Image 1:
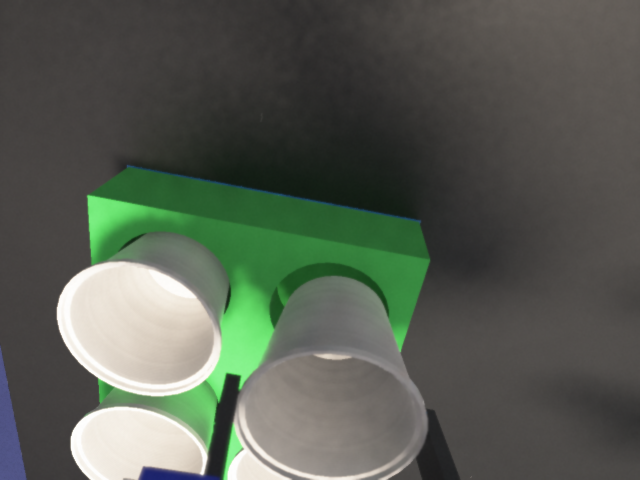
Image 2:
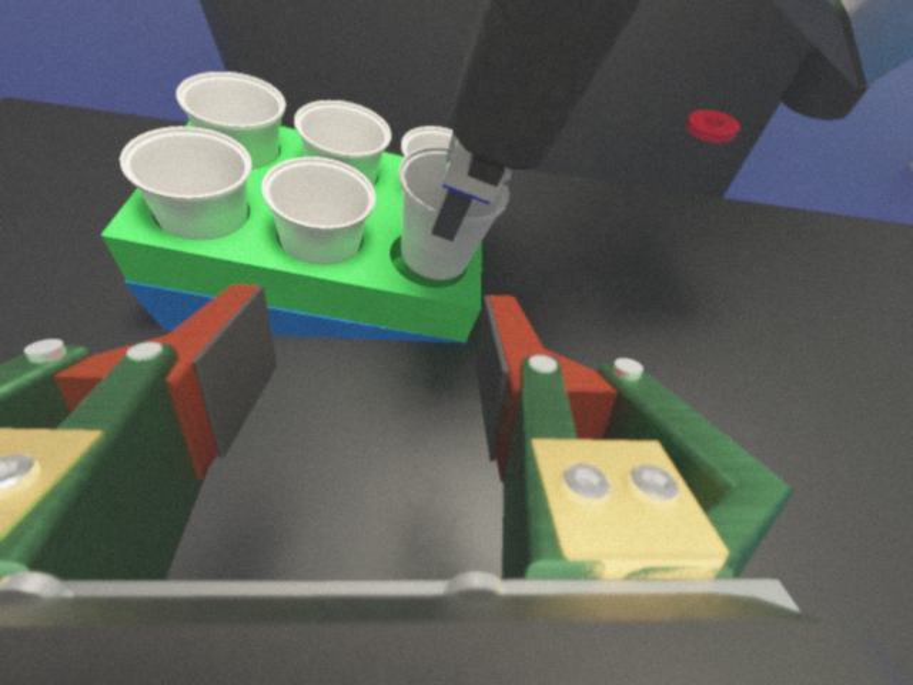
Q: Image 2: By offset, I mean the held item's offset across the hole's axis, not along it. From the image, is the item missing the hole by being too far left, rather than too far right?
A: No
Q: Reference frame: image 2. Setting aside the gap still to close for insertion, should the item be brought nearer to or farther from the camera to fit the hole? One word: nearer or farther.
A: farther
